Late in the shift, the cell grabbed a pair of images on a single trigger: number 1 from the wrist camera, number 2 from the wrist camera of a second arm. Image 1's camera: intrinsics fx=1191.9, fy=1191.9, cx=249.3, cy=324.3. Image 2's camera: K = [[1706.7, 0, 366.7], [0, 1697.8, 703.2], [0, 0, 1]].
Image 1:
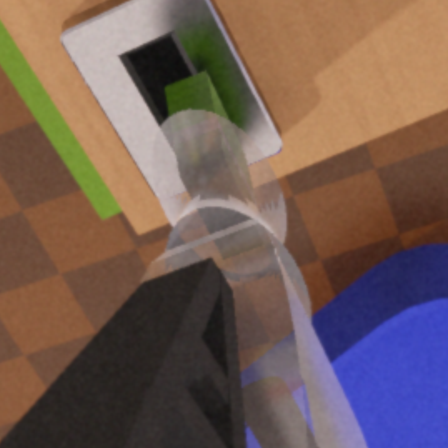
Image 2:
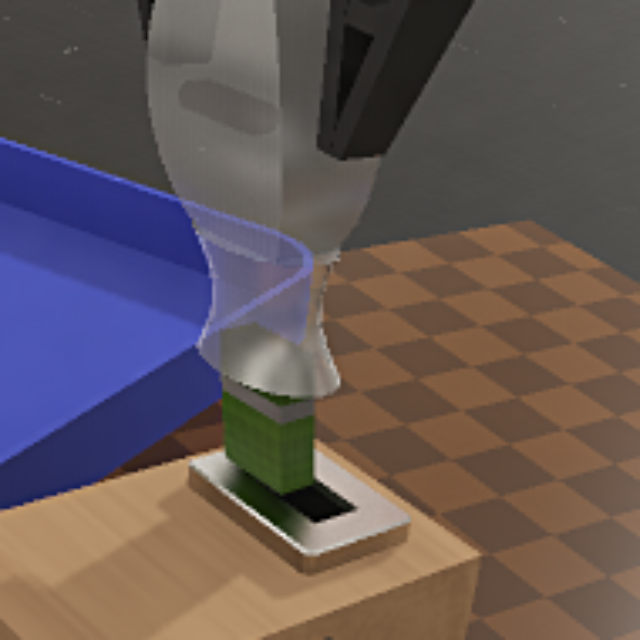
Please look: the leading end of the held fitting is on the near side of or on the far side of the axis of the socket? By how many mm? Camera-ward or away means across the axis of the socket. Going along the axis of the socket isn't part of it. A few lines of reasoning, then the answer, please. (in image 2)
Image 2: leading end at (269, 471), socket at (299, 489)
Image 1: leading end at (205, 119), socket at (175, 96)
Let g be the gap along the axis, d the offset away from image 2's camera, and s the offset to the right in image 2
s ≈ -4.8 mm
In image 2 it looks 2.1 mm out along the axis: 0.86 g + 0.5 d + 0.01 s = 2.1
In image 1 it looks 3.1 mm out along the axis: 0.48 g + 0.85 d - 0.23 s = 3.1
Solving: g = 1.7 mm, d = 1.4 mm
Answer: 1.4 mm to the far side
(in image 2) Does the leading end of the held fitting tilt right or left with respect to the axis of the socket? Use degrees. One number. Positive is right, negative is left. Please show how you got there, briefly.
Leading end at (269, 471)
50 mm back along its center line: (262, 138)
If it were straight, that would be at (305, 148)
The difference has a component of 44.1 px left
At about 7.46 px/mm, that's 44.1 / 7.46 = 5.9 mm
Its tail end leans asin(5.9 / 50) = 7° that way, so its leading end points right
Answer: 7
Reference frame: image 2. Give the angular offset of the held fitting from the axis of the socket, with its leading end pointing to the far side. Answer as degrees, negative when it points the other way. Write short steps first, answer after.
If it were straight, the held fitting would be seen about 60° from end-on
It's seen about 64° from end-on
Its tail end leans 64 - 60 = 4° to the far side, so its leading end points to the near side
Answer: -4
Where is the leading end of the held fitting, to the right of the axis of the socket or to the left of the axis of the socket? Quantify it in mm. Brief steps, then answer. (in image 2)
Leading end at (269, 471), socket at (299, 489)
Gap along the axis ≈ 1.6 mm
Pushed straight in, it lands at (268, 480)
Its miss has a component of 31.8 px left
Scale that way ≈ 6.59 px/mm
Offset = 31.8 / 6.59 = 4.8 mm
Answer: 4.8 mm left
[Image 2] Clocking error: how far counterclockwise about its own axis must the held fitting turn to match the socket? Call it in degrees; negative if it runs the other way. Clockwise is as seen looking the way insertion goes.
4
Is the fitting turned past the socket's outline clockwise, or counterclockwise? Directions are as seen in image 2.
clockwise
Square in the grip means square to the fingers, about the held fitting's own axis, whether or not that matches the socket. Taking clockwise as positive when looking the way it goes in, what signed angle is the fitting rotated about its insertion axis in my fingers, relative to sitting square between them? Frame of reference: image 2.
4°
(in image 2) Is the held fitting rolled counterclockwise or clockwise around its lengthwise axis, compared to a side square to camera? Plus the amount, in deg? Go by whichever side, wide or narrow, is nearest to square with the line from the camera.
34 deg counterclockwise
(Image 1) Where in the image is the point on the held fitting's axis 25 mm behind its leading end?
(228, 233)
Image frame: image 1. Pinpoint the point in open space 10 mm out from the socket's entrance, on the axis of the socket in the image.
(175, 132)
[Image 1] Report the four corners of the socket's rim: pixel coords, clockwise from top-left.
(126, 58), (171, 38), (222, 132), (179, 150)
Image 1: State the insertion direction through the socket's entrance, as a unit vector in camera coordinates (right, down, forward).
[-0.05, -0.64, 0.77]
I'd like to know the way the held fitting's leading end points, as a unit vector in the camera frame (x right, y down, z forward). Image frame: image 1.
[-0.14, -0.70, 0.70]
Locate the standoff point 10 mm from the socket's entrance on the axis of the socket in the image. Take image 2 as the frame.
(306, 431)
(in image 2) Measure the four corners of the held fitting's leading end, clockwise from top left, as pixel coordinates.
(226, 458), (258, 449), (313, 483), (281, 494)
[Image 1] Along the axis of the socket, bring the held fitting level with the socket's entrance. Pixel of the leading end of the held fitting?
(205, 113)
